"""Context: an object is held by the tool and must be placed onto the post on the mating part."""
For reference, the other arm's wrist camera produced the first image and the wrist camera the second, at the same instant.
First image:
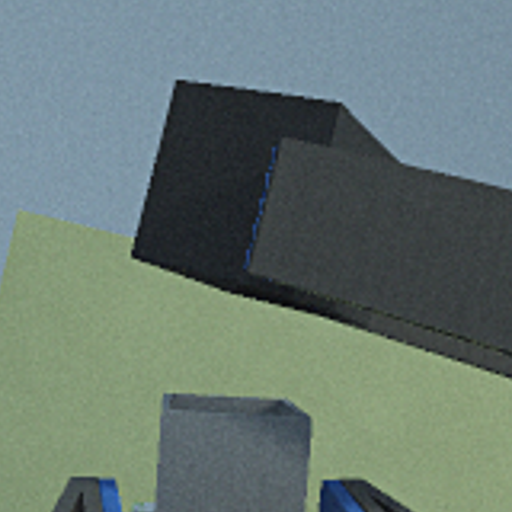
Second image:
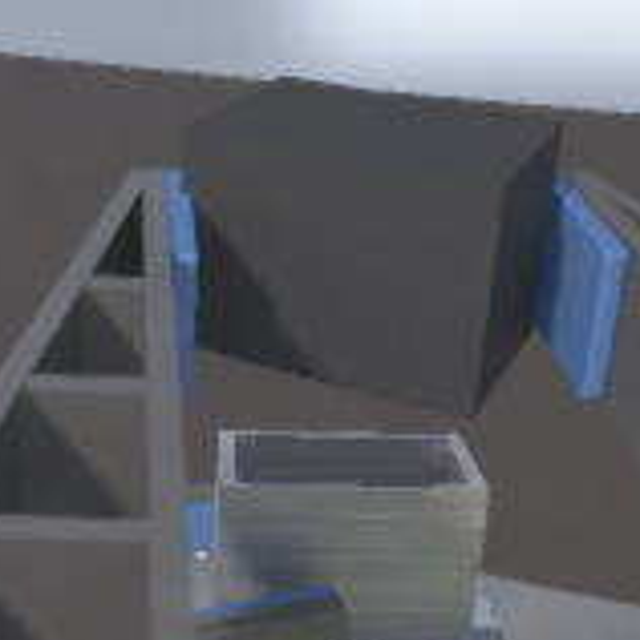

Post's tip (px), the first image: (230, 404)
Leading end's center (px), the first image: (257, 295)
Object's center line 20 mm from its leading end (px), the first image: (295, 142)
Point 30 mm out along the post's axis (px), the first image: (241, 165)
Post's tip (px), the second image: (347, 459)
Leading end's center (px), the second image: (360, 338)
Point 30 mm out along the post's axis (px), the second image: (365, 172)
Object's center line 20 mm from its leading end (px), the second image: (378, 146)
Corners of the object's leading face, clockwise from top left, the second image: (174, 343), (271, 269), (535, 328), (471, 422)
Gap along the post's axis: 13.8 mm
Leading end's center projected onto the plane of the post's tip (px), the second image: (351, 468)
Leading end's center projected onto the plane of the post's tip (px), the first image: (251, 405)
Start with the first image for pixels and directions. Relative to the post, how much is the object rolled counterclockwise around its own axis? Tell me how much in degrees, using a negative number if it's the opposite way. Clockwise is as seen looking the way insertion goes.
-28
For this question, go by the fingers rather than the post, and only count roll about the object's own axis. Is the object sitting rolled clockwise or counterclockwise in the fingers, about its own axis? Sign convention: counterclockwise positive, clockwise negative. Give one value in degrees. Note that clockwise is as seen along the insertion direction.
-31
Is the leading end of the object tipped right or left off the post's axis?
Left
